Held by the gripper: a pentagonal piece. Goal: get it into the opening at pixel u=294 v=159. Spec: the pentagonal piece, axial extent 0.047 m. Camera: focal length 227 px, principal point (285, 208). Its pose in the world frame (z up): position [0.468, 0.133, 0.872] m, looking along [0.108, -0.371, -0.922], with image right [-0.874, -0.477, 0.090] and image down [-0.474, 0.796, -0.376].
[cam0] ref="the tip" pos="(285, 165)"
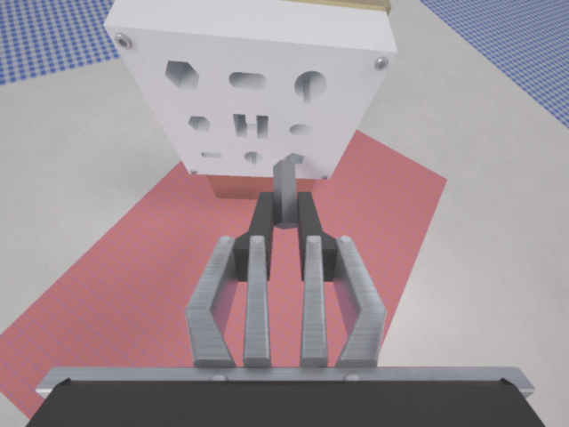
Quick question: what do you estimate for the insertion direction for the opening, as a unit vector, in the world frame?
[0.48, -0.87, 0.00]
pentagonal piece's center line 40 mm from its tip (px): (286, 215)

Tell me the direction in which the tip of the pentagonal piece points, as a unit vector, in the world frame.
[0.50, -0.87, 0.00]

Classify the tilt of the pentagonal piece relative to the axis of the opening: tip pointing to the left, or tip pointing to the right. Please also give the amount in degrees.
left, 1.1°

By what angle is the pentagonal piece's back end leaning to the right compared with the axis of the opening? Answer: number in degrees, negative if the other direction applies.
1.1
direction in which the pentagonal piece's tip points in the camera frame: [-0.03, -0.93, 0.37]

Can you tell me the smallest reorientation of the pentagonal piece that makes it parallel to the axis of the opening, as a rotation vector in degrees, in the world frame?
[0, 0, -1]

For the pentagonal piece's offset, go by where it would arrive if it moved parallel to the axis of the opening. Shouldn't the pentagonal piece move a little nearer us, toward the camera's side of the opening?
No

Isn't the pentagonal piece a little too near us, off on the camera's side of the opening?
Yes

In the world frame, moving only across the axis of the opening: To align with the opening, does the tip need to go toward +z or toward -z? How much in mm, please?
-z, 13 mm

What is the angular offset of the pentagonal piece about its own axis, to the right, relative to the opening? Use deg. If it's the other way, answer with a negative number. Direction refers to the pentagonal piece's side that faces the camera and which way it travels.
-5.2
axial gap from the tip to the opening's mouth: 15 mm
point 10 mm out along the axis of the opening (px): (294, 169)
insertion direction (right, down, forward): [-0.01, -0.93, 0.38]
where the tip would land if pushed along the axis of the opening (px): (284, 149)
